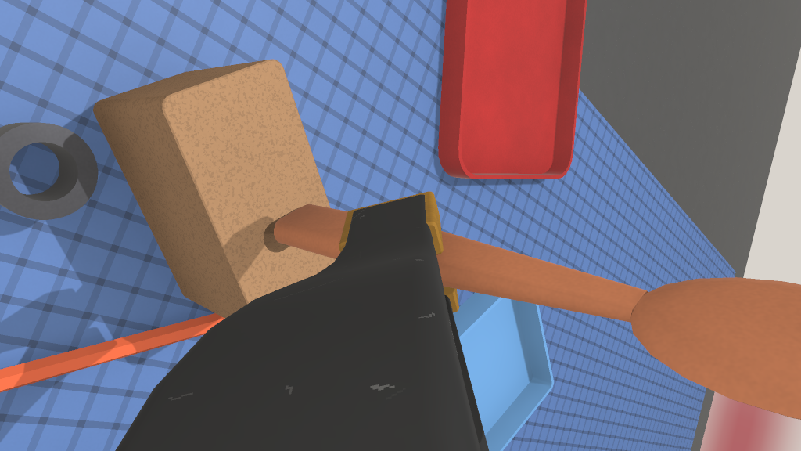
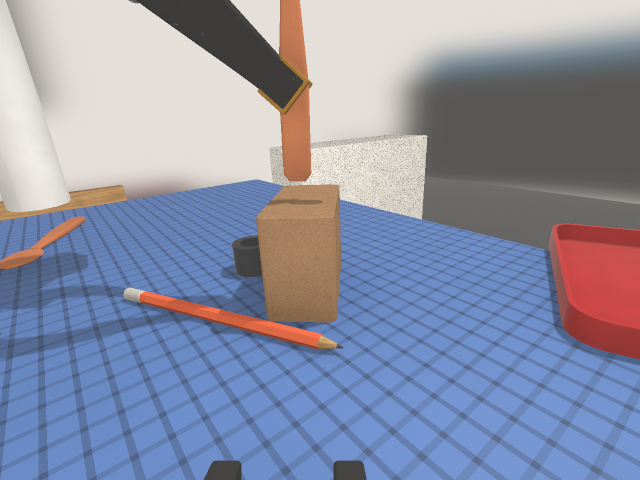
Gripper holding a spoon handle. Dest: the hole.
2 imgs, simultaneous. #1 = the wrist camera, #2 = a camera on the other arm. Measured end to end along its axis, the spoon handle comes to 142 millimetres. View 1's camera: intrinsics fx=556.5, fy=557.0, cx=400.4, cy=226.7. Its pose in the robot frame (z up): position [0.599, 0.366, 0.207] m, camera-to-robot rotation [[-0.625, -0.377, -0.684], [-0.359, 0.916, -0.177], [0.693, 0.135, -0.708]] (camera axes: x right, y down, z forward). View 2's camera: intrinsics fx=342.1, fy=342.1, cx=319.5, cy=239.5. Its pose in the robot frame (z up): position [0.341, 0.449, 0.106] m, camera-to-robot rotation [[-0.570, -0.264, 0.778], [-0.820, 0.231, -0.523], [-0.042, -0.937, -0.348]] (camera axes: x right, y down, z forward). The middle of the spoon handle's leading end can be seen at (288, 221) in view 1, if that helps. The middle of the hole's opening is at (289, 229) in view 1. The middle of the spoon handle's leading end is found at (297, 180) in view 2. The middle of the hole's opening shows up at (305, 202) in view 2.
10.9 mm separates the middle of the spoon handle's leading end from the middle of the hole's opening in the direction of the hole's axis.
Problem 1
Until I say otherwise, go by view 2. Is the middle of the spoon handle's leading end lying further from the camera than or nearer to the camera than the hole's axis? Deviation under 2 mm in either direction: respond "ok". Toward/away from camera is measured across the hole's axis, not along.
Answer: Further
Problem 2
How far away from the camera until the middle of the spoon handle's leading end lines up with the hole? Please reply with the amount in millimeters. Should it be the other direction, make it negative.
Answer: -8
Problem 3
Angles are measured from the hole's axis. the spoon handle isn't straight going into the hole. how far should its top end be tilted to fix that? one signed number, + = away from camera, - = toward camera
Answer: +2°
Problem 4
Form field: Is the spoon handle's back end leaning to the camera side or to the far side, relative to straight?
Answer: The back end leans 2° to the camera side.
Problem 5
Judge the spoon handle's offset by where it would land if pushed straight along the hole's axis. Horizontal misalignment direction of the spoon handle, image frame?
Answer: left
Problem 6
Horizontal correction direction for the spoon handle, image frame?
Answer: right
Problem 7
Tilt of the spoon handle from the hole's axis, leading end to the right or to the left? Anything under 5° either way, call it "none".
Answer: none
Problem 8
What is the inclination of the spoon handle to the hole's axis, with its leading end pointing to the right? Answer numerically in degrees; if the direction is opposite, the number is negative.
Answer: -1
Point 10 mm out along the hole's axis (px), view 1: (307, 234)
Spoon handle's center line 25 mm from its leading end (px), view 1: (344, 235)
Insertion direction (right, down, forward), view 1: [-0.69, -0.14, 0.71]
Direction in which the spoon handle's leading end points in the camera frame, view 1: [-0.72, -0.15, 0.68]
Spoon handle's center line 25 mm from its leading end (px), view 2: (295, 135)
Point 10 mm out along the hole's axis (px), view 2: (304, 184)
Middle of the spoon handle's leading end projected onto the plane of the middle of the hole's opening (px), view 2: (298, 199)
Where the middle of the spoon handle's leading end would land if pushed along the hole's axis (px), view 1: (268, 217)
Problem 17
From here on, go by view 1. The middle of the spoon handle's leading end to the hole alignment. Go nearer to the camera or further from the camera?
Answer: Further
